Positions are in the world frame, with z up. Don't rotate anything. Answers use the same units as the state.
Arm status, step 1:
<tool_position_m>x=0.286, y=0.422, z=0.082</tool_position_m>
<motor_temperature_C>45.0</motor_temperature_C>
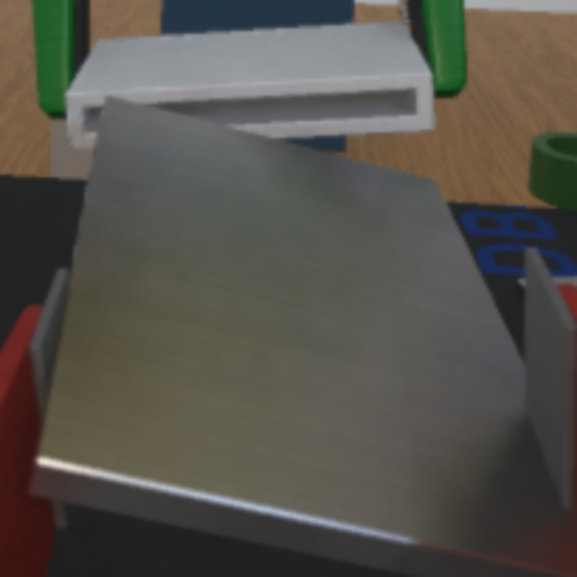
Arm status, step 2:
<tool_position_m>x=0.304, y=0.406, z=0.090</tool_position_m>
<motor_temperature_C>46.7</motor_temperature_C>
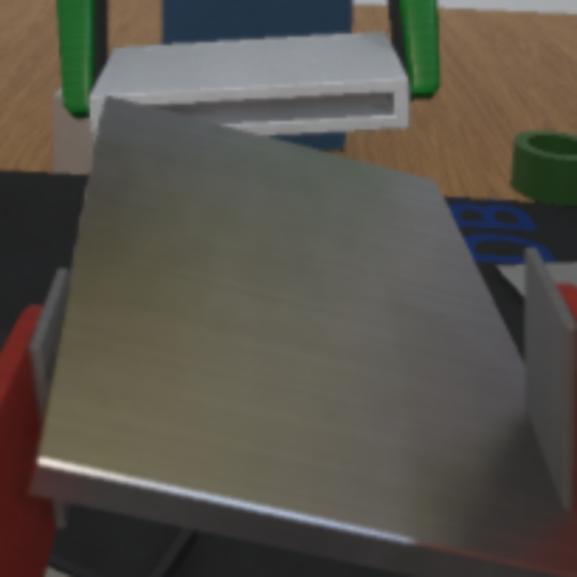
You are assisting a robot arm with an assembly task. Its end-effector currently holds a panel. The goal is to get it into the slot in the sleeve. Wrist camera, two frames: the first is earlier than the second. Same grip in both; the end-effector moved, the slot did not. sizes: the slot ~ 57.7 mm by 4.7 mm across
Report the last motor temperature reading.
46.7 C
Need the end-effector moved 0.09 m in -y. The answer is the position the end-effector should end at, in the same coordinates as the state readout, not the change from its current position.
x=0.304, y=0.316, z=0.090
